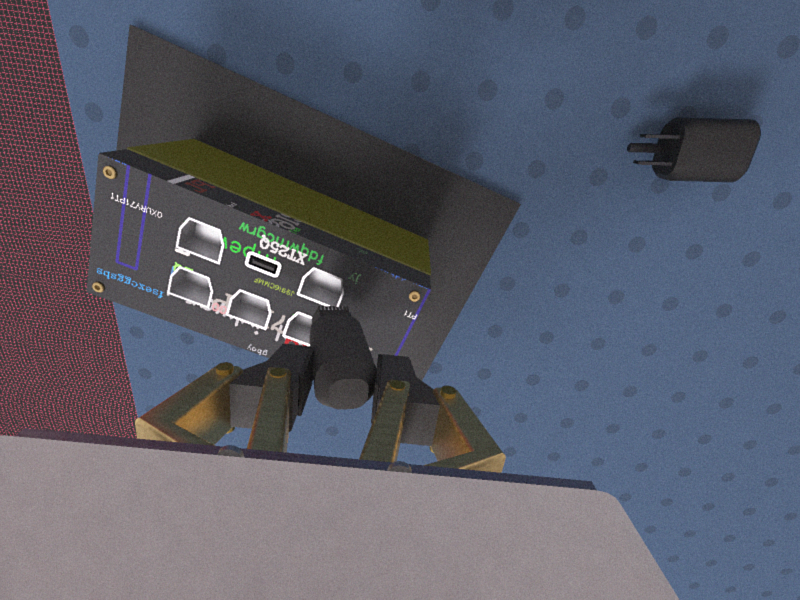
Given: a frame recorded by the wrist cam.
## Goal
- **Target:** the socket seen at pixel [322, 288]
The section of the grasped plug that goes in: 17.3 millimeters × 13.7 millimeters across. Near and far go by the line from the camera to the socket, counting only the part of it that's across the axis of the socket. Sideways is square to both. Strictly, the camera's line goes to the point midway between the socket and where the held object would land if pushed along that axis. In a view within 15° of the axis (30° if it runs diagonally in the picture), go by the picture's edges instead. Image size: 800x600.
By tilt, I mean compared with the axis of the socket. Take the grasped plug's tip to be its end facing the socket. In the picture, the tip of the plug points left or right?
left
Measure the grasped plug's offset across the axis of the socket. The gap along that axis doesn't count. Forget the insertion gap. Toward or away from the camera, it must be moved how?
Toward the camera
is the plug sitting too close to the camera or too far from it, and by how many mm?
too far from the camera, 5.9 mm
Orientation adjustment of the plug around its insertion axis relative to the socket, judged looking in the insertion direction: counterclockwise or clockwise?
clockwise
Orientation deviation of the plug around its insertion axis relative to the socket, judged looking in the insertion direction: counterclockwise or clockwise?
counterclockwise
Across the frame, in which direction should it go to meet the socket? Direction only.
left
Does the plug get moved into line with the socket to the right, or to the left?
left
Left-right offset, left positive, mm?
-9.6 mm
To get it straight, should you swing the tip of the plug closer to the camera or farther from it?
closer
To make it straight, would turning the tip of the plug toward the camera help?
Yes
